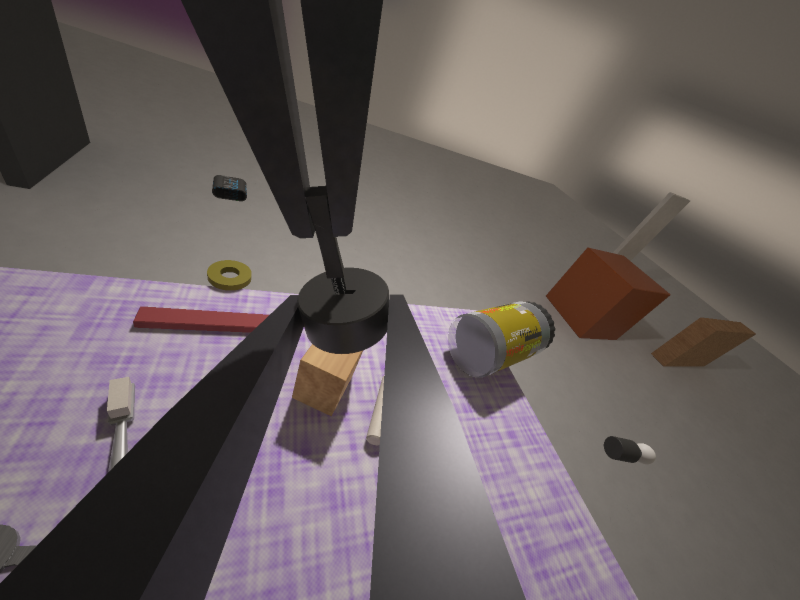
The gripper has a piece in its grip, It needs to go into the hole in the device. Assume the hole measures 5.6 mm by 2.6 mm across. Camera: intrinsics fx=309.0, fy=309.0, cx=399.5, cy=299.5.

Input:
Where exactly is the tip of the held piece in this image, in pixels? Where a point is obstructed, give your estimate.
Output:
(340, 292)
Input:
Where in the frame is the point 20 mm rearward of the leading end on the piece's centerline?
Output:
(330, 252)
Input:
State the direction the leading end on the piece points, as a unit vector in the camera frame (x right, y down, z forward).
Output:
[0.01, 0.65, 0.76]
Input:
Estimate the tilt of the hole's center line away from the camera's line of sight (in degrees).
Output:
52 deg
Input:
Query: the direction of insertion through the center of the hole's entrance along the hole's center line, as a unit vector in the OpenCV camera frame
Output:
[0.01, 0.76, 0.64]
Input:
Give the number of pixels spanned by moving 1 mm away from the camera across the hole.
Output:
1.6
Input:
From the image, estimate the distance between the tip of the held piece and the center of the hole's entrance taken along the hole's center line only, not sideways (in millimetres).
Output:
1 mm
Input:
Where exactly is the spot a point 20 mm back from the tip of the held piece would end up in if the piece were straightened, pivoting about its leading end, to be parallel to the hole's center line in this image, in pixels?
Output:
(332, 247)
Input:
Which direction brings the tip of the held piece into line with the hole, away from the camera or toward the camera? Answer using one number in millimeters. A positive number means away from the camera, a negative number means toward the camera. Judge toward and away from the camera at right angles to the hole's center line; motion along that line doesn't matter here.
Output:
1
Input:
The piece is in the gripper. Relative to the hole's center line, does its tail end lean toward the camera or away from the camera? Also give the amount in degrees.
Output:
Toward, 9 deg
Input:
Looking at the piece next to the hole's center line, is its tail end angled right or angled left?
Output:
Left
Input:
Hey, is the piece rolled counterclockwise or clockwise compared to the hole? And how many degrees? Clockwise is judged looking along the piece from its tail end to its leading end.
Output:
Unclear from this view: somewhere between 3 deg clockwise and 28 deg counterclockwise. A closer look or another angle would help.
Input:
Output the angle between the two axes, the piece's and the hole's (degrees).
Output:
9 deg
